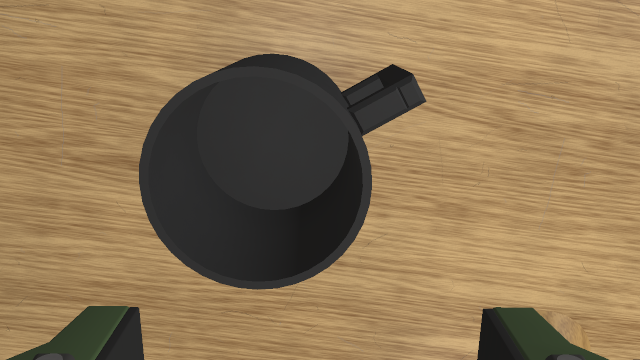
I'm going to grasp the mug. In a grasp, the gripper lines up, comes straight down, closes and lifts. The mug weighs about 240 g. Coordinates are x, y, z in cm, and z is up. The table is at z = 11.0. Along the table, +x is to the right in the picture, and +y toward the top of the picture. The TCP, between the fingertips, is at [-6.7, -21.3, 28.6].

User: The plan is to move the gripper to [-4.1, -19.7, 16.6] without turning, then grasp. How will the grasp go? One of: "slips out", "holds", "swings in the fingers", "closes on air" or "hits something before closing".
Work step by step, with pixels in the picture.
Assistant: Open fingertips: [288, 142] and [457, 143]
Their height above the table: 5.6 cm
Way in: clear.
The fingers overlap it by 3.2 cm from their tips.
Width at the pads: 0.6 cm
Once gripped, the pads press on it head-on.
Weight: about 240 g
Center of mass: [278, 147], 3.6 cm horizontally from the middle of where it's gripped
The pads can hold that.
Answer: holds

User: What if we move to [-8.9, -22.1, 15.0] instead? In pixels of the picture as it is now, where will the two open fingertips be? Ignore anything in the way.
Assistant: [187, 185] and [342, 186]

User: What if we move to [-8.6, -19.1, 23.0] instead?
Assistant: [130, 168] and [368, 169]
